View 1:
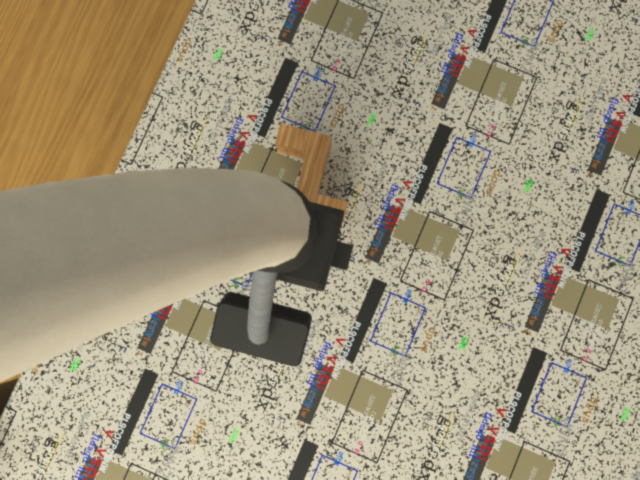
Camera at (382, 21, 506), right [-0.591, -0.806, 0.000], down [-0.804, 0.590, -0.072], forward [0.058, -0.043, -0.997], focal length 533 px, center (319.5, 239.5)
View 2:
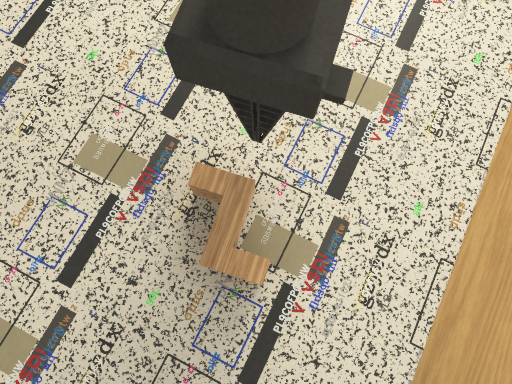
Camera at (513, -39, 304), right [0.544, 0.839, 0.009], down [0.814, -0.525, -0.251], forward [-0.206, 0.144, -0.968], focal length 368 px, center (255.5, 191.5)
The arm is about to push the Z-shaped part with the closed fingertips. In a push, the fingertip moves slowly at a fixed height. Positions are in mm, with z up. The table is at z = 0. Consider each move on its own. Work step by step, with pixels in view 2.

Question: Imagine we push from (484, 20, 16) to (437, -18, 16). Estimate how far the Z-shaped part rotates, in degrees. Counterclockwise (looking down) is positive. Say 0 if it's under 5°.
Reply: Center of mass: (229, 224)
Path: (295, 214) to (223, 191)
Looking along the push, its line passes 24 mm right of the center of mass.
Pushing on the right turns it counterclockwise.
Answer: 32

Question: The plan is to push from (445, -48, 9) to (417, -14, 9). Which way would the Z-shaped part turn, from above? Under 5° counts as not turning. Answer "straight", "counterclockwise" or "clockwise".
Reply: Center of mass: (229, 224)
Path: (198, 220) to (216, 171)
Looking along the push, its line passes 26 mm left of the center of mass.
Pushing on the left turns it clockwise.
Answer: clockwise

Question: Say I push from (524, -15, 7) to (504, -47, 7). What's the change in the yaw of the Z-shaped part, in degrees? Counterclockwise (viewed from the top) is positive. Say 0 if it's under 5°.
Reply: Center of mass: (229, 224)
Path: (287, 282) to (238, 283)
Looking along the push, its line passes 45 mm left of the center of mass.
Pushing on the left turns it clockwise.
Answer: -23

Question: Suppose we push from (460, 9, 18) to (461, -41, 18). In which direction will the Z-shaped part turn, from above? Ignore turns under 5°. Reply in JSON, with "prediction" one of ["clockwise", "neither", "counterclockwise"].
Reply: Center of mass: (229, 224)
Path: (267, 196) to (214, 230)
Looking along the push, its line passes 2 mm right of the center of mass.
The fingertip meets that side 51° from head-on, so it slides along it, and the force ends up right of the center of mass.
That turns it counterclockwise.
Answer: {"prediction": "counterclockwise"}

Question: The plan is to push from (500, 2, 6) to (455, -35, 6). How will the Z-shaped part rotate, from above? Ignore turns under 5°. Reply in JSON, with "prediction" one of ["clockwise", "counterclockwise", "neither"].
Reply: Center of mass: (229, 224)
Path: (286, 245) to (218, 223)
The line of the push goes through the center of mass.
That leaves almost no lever to turn it.
Answer: {"prediction": "neither"}
